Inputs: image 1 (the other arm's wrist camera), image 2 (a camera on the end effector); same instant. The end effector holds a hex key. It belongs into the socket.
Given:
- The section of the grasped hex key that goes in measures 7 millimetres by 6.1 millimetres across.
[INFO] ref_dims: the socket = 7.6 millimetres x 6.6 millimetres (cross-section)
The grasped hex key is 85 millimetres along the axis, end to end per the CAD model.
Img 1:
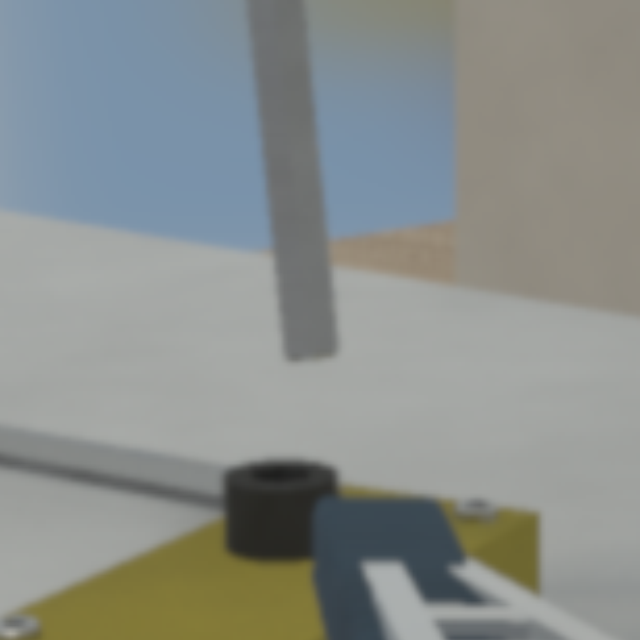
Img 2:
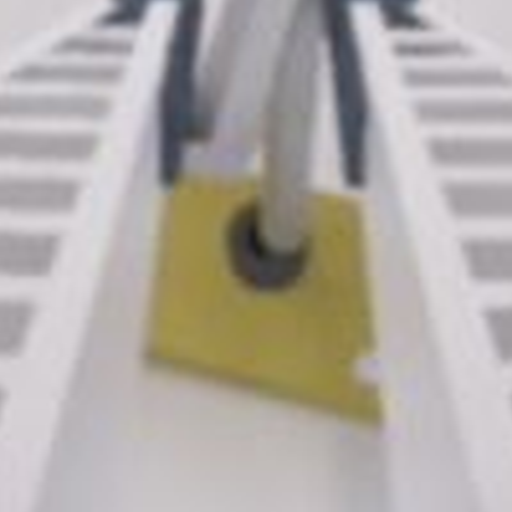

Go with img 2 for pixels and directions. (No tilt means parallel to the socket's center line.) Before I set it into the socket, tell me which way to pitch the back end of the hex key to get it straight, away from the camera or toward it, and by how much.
Toward the camera by 5°

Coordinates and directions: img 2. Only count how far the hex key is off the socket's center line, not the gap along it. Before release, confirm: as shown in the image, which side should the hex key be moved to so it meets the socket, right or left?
Left

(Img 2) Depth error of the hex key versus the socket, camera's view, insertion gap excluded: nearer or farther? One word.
nearer

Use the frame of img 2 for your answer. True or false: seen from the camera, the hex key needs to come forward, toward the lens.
False
